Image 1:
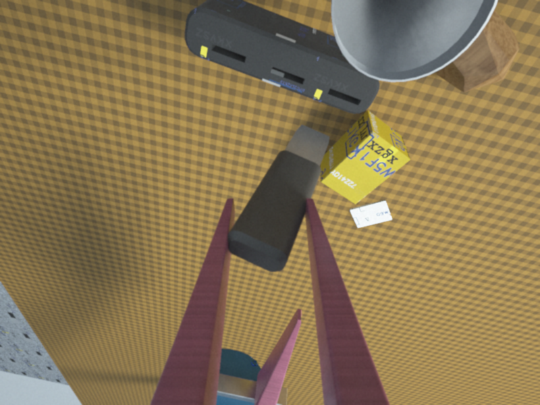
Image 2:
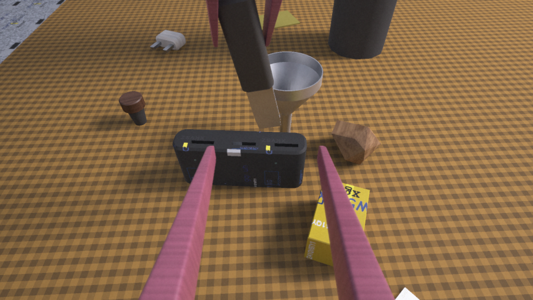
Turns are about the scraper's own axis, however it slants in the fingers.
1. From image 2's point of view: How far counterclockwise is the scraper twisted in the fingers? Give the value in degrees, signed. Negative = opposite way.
-17

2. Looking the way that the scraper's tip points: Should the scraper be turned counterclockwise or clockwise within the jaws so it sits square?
counterclockwise
